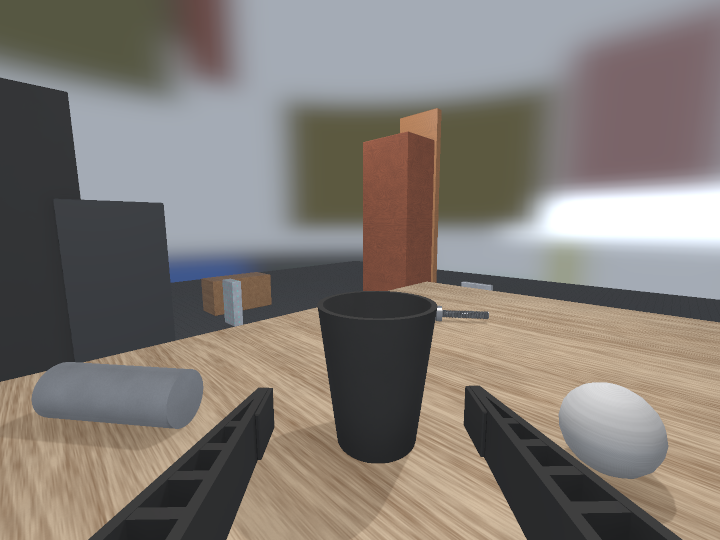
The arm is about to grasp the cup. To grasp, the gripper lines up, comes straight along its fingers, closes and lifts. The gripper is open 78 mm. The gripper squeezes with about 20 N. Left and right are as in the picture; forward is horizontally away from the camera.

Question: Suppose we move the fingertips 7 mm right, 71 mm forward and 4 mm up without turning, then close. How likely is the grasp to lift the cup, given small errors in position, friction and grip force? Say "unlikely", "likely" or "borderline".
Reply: likely
